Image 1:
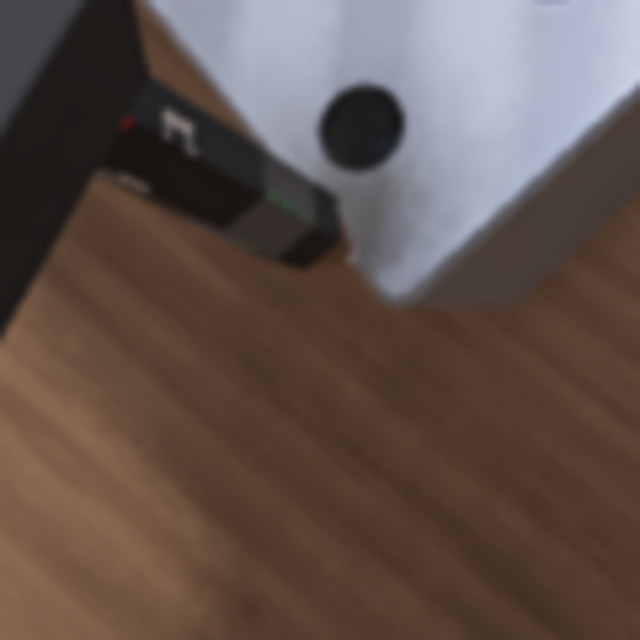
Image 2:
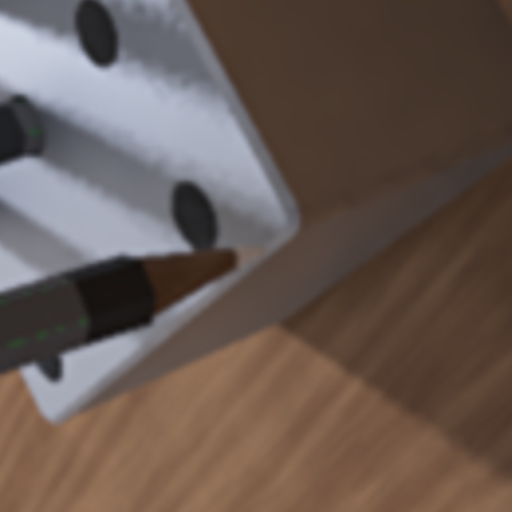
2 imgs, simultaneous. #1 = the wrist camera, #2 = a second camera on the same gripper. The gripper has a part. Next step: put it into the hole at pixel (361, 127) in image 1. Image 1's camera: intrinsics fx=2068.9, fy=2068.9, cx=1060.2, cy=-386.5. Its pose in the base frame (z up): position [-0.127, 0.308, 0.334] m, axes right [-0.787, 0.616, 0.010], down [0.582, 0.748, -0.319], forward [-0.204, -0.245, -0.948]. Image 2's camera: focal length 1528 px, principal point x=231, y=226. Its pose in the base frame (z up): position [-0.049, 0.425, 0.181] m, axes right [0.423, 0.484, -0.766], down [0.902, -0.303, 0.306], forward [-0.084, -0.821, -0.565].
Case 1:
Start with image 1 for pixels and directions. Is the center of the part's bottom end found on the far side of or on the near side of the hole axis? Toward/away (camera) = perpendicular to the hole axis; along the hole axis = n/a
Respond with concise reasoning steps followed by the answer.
Image 1: leading end at x=351, y=256, hole at x=361, y=127
Image 2: leading end at x=263, y=248, hole at x=194, y=216
Let g be the gap along the axis, d the offset away from image 1's camera, and s the offset downward in image 1
s ≈ 15.7 mm
In image 1 it looks -4.2 mm out along the axis: 0.31 g + 0.95 d - 0.08 s = -4.2
In image 2 it looks -7.5 mm out along the axis: 0.84 g + 0.36 d - 0.42 s = -7.5
Solving: g = 0.3 mm, d = -3.2 mm
Final answer: near side

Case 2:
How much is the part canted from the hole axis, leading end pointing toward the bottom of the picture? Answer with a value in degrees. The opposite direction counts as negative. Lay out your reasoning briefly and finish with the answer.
Leading end at x=351, y=256
50 mm back along its center line: x=210, y=175
If it were straight, that would be at x=201, y=244
The difference has a component of 69.6 px toward the top of the picture
At about 10.13 px/mm, that's 69.6 / 10.13 = 6.9 mm
Its rear end leans asin(6.9 / 50) = 8° that way, so its leading end points toward the bottom of the picture
Final answer: 8

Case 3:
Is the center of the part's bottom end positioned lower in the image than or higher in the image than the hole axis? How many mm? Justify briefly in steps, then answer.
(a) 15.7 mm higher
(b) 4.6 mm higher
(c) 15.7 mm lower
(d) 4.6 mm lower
Leading end at x=351, y=256, hole at x=361, y=127
Gap along the axis ≈ 0.2 mm
Pushed straight in, it lands at x=352, y=256
Its miss has a component of 128.9 px toward the bottom of the picture
Scale that way ≈ 8.21 px/mm
Offset = 128.9 / 8.21 = 15.7 mm
Final answer: c

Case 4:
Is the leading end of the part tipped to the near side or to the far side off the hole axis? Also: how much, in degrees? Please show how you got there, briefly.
If it were straight, the part would be seen about 18° from end-on
It's seen about 20° from end-on
Its rear end leans 20 - 18 = 2° to the far side, so its leading end points to the near side
Final answer: near side, 2 degrees

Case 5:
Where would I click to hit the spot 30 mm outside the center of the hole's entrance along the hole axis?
x=281, y=106

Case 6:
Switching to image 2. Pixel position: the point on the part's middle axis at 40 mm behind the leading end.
x=3, y=332

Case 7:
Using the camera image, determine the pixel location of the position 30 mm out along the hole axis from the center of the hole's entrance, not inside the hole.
x=24, y=282

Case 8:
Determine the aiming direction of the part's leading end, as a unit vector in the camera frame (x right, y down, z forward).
[0.85, -0.26, 0.46]

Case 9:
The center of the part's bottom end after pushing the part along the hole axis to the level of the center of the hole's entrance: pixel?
x=264, y=248
